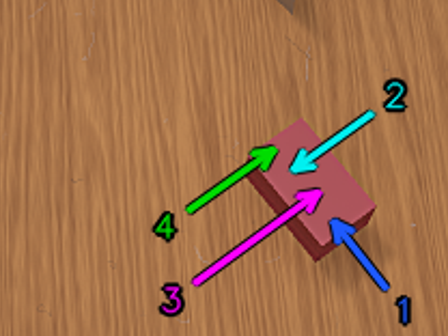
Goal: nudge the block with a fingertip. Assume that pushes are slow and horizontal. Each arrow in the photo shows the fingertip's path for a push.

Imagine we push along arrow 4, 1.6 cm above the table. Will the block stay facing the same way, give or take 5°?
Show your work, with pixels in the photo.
The push goes from (189, 209) to (272, 150).
In the photo, it goes mostly right.
The center of mass is at (308, 190).
The push's line passes above the center of mass.
Pushing right, above the center of mass, turns it clockwise.
Answer: No.
